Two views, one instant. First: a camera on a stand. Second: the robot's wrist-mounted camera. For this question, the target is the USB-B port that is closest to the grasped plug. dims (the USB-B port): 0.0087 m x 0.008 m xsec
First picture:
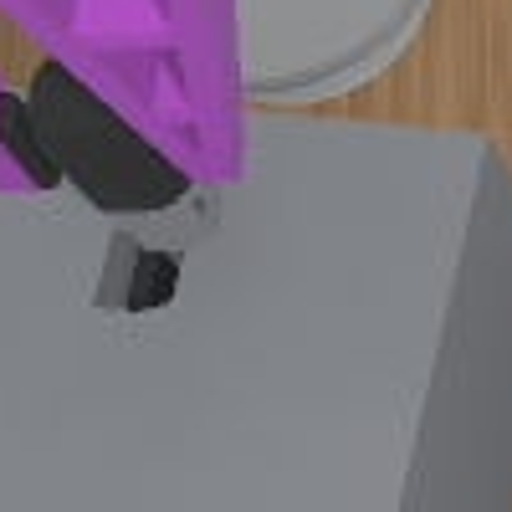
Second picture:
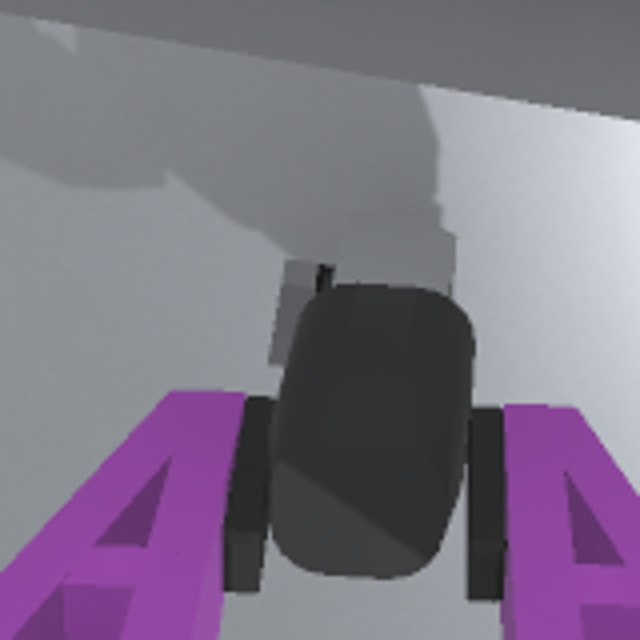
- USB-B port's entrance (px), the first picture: (140, 271)
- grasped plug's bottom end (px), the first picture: (187, 214)
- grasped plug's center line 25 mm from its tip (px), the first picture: (93, 112)
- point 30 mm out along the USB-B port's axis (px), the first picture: (50, 154)
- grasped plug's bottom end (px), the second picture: (401, 266)
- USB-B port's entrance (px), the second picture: (333, 321)
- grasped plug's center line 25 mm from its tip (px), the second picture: (365, 466)
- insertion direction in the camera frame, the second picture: [-0.05, -0.49, 0.87]
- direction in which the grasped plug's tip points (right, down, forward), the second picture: [0.03, -0.47, 0.88]
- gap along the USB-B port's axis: 1.6 mm
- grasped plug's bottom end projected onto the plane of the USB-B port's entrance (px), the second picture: (402, 254)
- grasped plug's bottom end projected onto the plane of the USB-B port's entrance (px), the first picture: (191, 220)
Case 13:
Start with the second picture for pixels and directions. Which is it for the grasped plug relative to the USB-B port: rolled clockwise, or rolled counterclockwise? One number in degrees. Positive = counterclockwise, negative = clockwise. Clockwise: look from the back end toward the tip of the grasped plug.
8
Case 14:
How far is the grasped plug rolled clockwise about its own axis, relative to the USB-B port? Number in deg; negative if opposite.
-8
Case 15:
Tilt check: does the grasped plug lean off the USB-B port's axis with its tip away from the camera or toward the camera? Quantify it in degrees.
away, 1 deg
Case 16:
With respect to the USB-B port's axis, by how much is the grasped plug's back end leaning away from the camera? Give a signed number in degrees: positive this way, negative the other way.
-1
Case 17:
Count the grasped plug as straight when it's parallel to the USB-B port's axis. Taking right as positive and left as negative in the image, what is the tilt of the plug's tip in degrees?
5°
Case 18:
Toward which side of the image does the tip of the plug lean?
Right
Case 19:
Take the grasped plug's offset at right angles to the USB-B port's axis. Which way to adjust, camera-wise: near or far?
Far.
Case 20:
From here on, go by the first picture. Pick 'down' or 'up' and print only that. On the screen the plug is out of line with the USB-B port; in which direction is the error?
up
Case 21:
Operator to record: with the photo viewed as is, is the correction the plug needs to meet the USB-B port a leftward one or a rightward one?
Leftward
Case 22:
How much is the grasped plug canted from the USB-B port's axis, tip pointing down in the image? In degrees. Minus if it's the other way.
1
